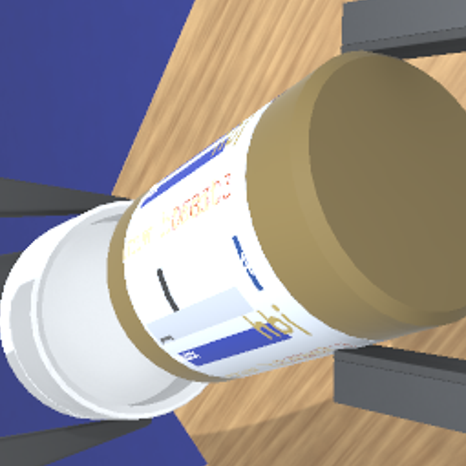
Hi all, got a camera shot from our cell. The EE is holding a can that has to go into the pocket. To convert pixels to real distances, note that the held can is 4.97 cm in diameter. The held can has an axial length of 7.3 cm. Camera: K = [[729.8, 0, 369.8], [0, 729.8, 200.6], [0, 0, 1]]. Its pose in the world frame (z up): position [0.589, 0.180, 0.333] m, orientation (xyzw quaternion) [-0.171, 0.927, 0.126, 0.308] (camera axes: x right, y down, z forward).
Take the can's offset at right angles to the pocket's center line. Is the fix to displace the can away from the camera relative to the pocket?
No
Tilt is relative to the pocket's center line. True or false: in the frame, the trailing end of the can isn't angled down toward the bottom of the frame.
True
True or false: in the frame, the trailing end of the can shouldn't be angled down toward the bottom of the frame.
False
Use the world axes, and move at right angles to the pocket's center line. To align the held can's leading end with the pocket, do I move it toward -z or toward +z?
+z
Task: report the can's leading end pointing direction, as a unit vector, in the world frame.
[0.74, 0.67, -0.10]
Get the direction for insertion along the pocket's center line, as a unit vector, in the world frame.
[0.80, 0.59, -0.10]
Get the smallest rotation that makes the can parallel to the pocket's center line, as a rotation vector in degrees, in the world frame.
[0, -1, -6]
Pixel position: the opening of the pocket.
(144, 306)
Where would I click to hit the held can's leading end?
(205, 278)
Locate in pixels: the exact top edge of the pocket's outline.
(123, 212)
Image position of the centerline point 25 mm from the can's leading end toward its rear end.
(262, 251)
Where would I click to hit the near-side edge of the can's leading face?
(115, 299)
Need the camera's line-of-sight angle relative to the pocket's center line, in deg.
27°
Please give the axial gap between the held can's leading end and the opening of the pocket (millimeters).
30 mm
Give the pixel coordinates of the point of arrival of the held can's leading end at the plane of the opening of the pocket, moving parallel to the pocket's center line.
(147, 293)
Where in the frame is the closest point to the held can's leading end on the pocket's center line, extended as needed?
(202, 292)
